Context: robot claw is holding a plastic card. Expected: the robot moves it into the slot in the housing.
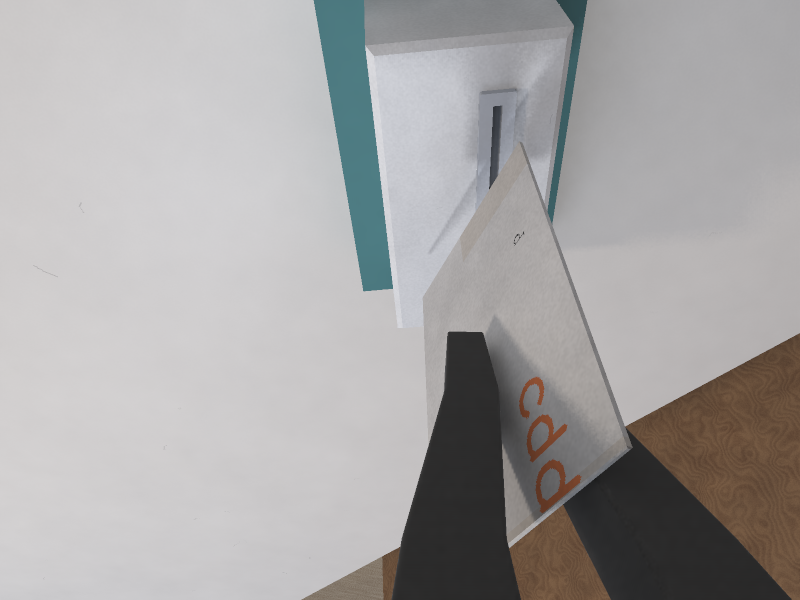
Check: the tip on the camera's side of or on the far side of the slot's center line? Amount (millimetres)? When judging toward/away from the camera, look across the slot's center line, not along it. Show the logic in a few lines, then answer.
Tip at [467, 227], slot at [492, 197]
Gap along the axis ≈ 13.7 mm
Pushed straight in, it lands at [460, 197]
Its miss has a component of 7.9 px towards the camera
Scale that way ≈ 2.82 px/mm
Offset = 7.9 / 2.82 = 2.8 mm
=> Camera's side, 2.8 mm
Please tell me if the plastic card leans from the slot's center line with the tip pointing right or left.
Right
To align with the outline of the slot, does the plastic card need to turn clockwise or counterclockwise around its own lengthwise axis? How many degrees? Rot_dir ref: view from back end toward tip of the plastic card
Counterclockwise, 28°
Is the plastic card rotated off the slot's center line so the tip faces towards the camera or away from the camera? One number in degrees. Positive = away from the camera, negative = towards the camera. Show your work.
If it were straight, the plastic card would be seen about 40° from end-on
It's seen about 34° from end-on
Its back end leans 40 - 34 = 6° towards the camera, so its tip points away from the camera
=> +6
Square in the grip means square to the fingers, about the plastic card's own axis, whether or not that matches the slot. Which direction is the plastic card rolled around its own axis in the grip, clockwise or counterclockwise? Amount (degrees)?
Clockwise, 23°
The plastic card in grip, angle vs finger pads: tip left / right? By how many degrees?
0°
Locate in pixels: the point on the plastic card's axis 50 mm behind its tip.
[488, 366]
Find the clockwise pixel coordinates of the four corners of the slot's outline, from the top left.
[493, 106], [502, 105], [492, 267], [485, 268]
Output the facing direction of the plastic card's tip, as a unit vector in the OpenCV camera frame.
[0.00, -0.66, 0.75]
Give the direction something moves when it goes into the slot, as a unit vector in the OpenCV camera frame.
[-0.06, -0.72, 0.69]
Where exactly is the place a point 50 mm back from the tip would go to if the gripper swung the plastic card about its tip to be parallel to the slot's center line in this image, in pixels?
[499, 379]
